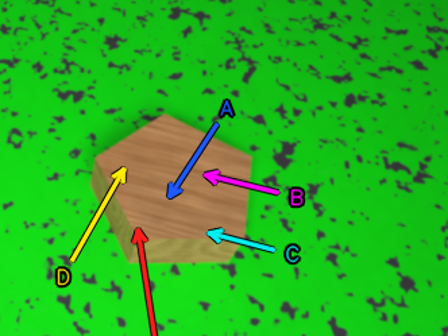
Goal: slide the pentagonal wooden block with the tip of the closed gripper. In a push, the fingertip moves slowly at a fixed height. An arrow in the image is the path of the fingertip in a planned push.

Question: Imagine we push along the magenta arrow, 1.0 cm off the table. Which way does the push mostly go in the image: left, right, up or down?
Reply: left

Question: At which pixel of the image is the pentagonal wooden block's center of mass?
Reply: [172, 191]

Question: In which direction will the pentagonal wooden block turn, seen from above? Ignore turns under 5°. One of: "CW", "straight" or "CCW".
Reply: CCW
